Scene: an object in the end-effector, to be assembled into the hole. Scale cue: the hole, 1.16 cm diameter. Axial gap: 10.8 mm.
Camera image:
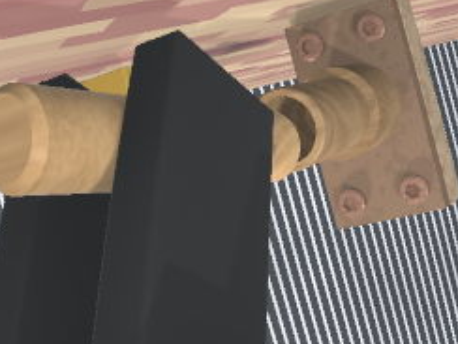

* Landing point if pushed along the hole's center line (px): (300, 136)

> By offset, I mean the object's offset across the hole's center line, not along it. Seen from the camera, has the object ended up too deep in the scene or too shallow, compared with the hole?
Too shallow

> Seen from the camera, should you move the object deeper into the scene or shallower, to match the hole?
Deeper
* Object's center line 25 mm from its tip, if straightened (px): (180, 178)

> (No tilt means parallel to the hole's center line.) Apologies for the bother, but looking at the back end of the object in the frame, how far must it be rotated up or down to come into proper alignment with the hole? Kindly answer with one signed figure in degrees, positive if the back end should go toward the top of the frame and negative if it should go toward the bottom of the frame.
-10°
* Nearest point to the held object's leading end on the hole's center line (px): (254, 139)
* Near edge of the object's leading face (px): (296, 138)
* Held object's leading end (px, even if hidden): (271, 146)
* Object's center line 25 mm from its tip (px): (171, 144)

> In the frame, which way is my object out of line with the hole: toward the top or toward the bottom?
bottom
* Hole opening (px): (284, 130)
